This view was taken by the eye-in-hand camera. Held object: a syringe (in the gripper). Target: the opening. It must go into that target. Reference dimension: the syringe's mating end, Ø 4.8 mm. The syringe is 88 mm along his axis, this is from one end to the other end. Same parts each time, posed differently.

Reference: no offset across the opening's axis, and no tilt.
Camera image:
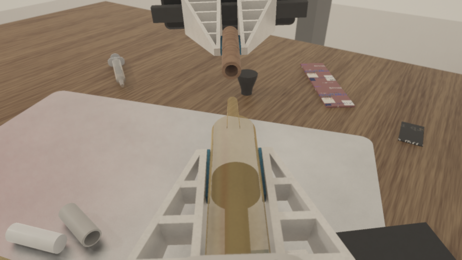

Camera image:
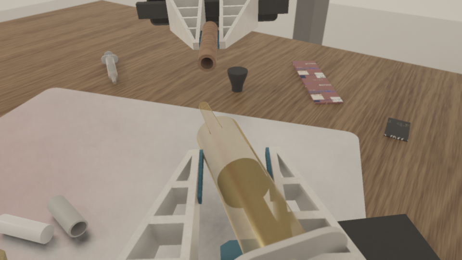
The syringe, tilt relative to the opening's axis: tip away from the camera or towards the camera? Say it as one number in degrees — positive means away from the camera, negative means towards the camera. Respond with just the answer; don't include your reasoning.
5

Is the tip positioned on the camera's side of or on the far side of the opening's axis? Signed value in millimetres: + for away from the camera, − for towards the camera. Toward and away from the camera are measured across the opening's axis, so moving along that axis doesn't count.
1

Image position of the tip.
(203, 105)

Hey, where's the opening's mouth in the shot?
(206, 63)

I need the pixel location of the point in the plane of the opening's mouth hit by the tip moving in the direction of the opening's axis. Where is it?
(207, 66)

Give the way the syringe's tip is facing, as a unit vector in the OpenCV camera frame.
[-0.32, -0.55, 0.77]

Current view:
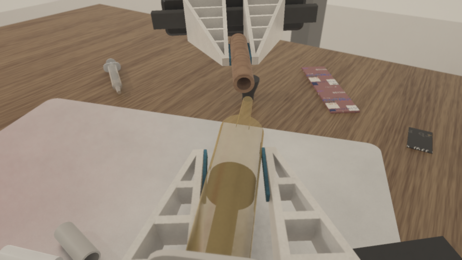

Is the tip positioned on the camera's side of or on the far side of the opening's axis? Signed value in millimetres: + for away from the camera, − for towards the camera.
2

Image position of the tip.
(247, 100)

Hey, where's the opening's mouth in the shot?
(243, 83)

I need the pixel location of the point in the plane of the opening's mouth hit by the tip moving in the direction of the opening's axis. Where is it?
(245, 86)

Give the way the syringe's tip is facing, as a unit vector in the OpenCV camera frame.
[0.15, -0.62, 0.77]

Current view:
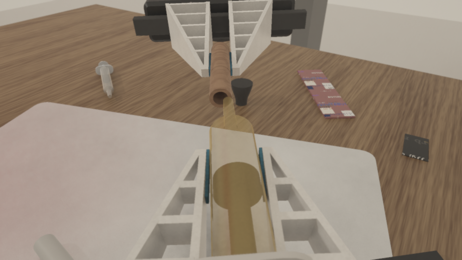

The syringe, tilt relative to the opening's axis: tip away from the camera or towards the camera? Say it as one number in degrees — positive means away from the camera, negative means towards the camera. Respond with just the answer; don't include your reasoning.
0

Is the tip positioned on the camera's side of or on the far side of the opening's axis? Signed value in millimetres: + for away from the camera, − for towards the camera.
1

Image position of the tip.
(228, 100)

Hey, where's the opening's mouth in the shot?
(220, 98)

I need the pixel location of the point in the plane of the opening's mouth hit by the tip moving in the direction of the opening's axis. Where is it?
(227, 100)

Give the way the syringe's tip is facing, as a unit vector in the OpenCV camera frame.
[-0.06, -0.62, 0.79]

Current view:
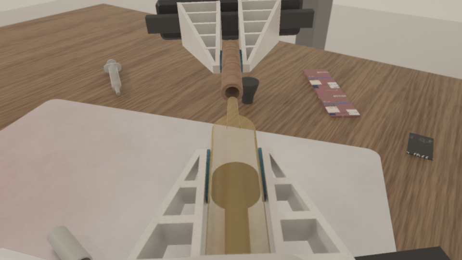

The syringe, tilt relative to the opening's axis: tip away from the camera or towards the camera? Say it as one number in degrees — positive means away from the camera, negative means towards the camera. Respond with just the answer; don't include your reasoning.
0

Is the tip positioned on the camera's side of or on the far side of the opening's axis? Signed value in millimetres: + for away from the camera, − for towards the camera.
0

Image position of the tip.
(232, 100)

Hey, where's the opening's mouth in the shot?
(232, 93)

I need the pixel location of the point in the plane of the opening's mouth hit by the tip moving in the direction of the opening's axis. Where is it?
(232, 92)

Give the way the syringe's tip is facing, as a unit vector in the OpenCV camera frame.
[-0.02, -0.62, 0.79]

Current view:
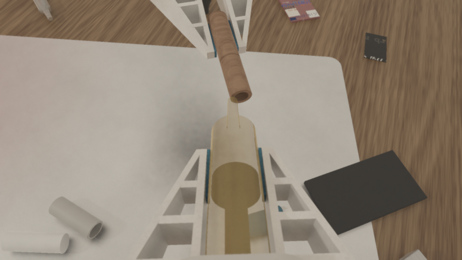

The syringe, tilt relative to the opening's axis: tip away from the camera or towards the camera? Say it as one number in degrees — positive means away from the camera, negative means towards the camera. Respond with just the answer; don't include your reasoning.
26

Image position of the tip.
(232, 100)

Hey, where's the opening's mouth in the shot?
(241, 96)

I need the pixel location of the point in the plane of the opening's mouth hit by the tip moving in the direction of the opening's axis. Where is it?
(231, 98)

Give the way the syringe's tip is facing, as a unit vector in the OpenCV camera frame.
[-0.02, -0.62, 0.79]
